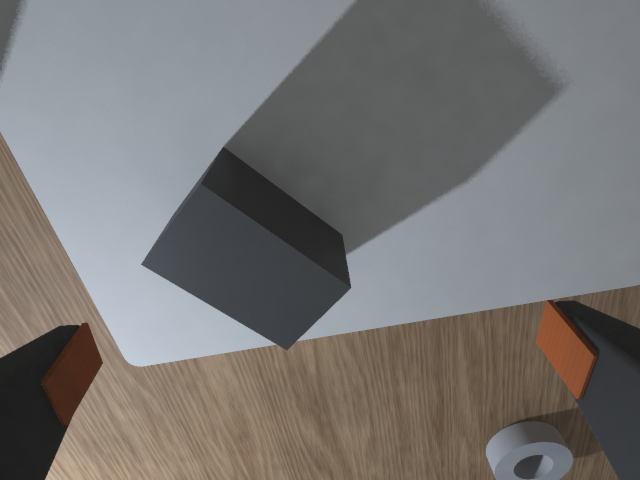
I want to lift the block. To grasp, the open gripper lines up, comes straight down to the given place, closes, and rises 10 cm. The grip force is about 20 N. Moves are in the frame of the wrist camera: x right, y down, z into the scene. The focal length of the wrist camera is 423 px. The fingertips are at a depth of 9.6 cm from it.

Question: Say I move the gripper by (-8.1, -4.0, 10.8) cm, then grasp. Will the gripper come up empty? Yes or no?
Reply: Yes

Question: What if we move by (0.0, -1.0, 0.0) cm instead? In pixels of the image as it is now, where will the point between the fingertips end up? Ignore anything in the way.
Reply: (319, 286)

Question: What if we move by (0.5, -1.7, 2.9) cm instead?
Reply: (338, 252)

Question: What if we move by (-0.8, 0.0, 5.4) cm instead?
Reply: (297, 298)

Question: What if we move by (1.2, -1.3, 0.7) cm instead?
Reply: (368, 274)
